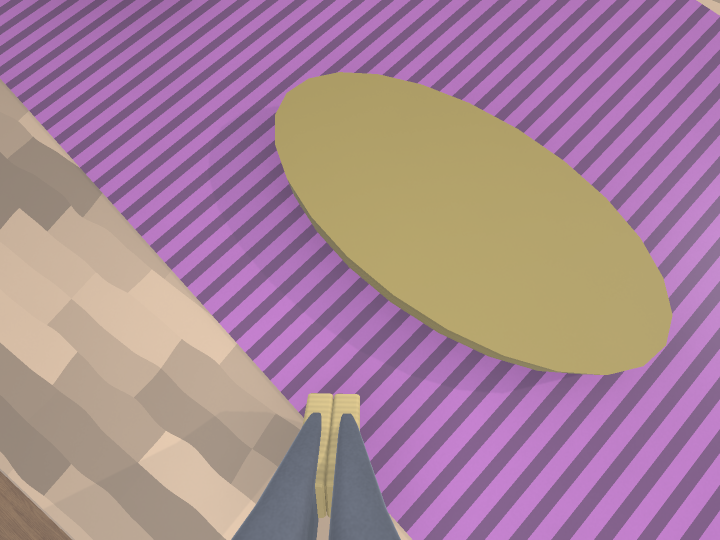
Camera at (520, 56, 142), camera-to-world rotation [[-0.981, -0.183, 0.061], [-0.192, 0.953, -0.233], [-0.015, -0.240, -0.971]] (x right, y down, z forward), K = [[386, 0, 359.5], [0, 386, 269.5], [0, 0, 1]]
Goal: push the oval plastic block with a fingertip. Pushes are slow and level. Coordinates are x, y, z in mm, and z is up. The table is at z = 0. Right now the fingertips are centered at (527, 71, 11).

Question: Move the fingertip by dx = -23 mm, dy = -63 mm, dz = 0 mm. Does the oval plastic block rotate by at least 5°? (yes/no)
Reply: no
